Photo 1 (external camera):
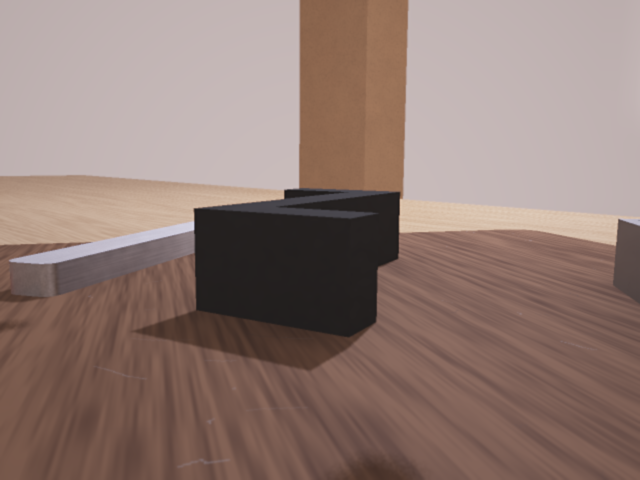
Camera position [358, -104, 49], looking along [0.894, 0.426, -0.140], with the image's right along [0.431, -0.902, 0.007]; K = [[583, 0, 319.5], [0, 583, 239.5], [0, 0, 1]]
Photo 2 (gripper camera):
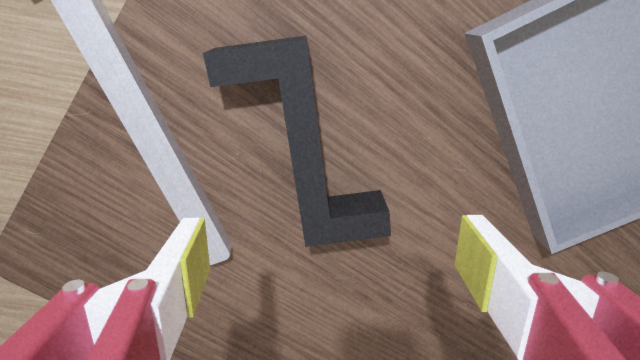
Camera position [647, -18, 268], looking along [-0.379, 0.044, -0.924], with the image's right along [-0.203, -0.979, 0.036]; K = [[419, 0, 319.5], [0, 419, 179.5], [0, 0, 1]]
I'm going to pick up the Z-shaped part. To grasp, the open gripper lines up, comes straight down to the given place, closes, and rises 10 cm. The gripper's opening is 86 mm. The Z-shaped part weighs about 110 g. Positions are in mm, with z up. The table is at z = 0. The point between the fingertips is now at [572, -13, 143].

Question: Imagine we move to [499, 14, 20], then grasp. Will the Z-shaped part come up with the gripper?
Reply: No.

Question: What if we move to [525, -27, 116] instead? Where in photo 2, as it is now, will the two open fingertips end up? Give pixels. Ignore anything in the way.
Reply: [285, 295] and [477, 292]
